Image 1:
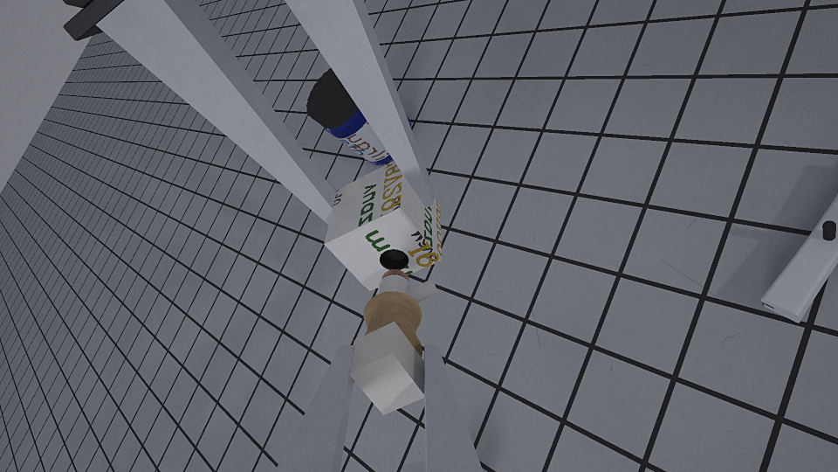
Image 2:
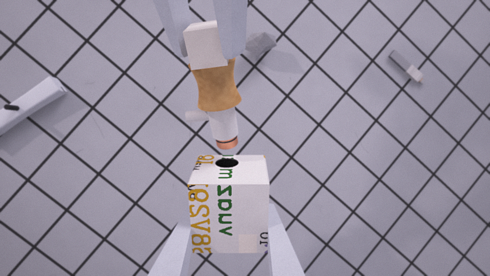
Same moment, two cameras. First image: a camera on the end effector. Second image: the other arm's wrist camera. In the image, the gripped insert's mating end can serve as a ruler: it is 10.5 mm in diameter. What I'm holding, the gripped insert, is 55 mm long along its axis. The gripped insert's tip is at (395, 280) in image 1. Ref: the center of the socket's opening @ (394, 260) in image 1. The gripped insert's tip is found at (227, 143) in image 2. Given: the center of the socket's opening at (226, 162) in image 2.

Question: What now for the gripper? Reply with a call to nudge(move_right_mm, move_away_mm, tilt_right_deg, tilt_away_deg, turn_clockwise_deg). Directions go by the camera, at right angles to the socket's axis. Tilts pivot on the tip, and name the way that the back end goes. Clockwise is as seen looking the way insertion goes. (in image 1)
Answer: nudge(-1.0, -2.0, 0, 13, 0)
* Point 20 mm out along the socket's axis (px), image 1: (391, 298)
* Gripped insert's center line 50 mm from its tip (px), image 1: (388, 372)
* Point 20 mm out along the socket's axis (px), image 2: (226, 123)
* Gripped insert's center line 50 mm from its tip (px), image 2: (207, 38)
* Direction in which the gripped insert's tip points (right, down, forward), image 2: [0.13, 0.86, 0.50]
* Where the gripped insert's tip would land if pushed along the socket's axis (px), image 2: (227, 161)
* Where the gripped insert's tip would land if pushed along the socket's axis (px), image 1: (396, 263)
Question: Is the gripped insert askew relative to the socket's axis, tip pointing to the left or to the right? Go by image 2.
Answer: Right
